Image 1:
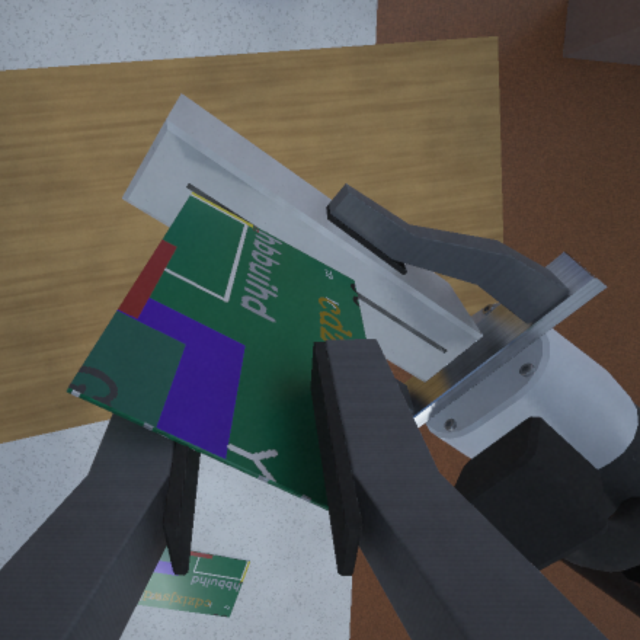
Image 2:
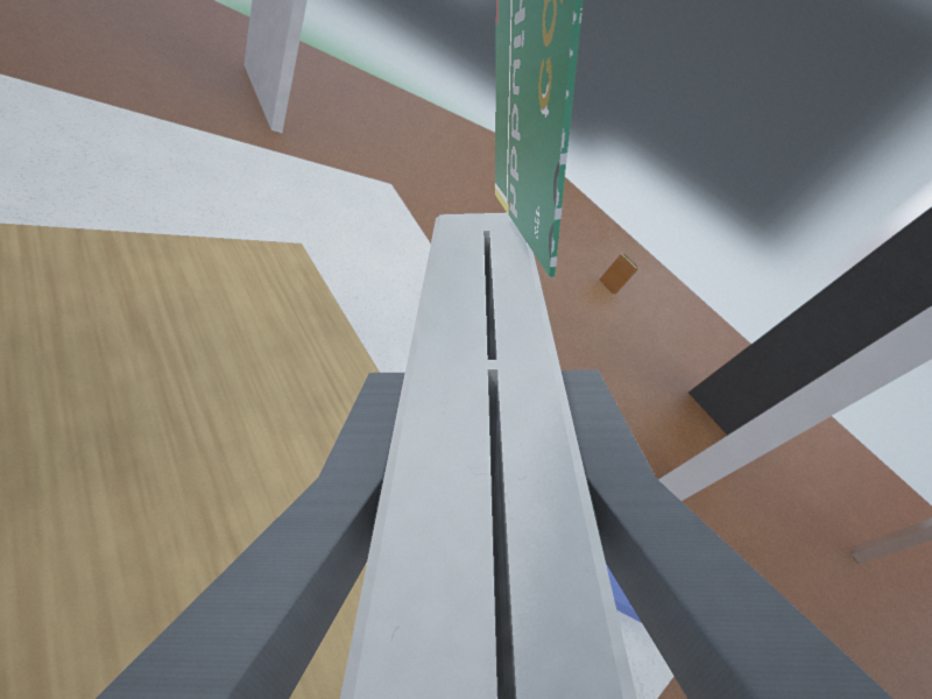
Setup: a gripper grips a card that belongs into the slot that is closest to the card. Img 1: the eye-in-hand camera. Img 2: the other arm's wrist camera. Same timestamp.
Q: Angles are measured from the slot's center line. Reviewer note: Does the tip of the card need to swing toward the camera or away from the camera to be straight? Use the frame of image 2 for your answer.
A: The tip needs to swing 6° away from the camera.
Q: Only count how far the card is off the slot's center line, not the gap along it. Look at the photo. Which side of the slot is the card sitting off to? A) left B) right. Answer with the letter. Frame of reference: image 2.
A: B
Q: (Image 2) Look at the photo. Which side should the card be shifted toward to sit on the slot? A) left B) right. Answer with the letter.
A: A
